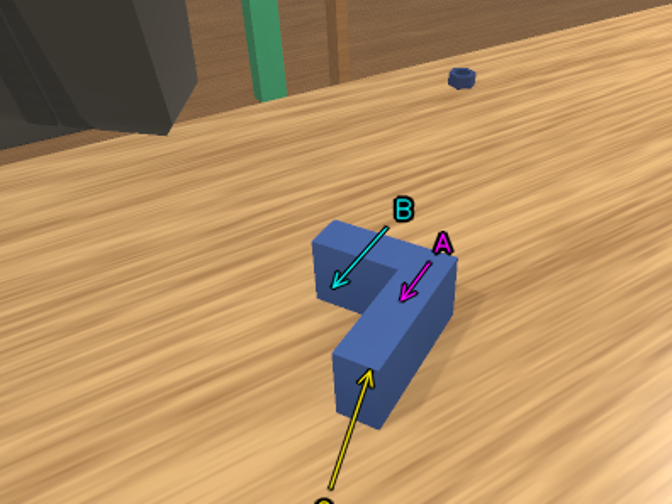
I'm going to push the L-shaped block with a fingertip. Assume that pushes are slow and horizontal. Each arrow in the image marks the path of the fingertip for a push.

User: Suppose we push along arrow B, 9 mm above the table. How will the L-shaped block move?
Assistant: It slides, and turns counterclockwise by about 30° (seen from above).
